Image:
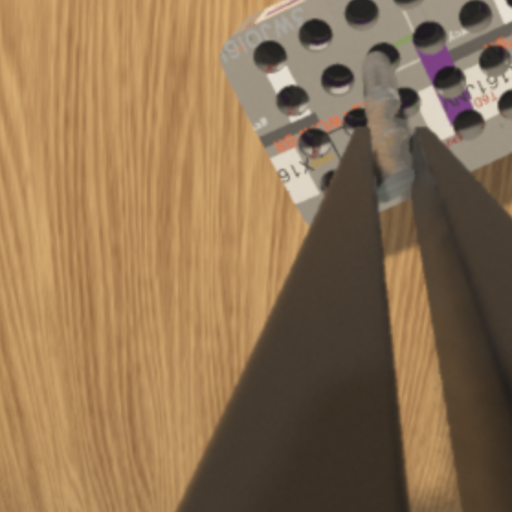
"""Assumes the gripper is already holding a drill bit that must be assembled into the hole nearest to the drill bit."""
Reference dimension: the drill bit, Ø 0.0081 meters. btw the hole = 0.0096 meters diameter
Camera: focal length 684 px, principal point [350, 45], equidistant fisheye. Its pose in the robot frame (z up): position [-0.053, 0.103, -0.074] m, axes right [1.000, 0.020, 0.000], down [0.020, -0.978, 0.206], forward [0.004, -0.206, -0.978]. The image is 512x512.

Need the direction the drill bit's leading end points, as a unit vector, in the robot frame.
[0.00, 0.00, -1.00]
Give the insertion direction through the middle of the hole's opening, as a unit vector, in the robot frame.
[0.00, 0.00, -1.00]
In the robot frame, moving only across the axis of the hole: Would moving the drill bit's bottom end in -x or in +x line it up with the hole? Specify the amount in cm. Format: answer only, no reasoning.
+x, 0.2 cm
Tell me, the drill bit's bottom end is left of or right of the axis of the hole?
left
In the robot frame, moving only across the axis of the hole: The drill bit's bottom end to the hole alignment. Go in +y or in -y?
+y
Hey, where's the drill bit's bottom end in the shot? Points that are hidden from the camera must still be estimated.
[376, 65]
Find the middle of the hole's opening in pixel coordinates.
[383, 59]
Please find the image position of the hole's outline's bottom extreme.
[383, 75]
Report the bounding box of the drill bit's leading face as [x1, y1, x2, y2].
[364, 53, 388, 76]
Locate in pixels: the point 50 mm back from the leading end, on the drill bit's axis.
[385, 122]
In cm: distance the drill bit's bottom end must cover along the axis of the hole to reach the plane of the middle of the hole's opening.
Can't tell exactly when looking along the axis: roughly 0 to 1.5 cm. A side view would help.
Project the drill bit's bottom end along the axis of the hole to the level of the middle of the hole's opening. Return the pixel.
[375, 62]
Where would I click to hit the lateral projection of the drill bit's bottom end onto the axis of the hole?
[384, 61]
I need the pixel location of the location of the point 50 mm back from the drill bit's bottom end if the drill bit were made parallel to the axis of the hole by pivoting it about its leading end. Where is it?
[385, 122]
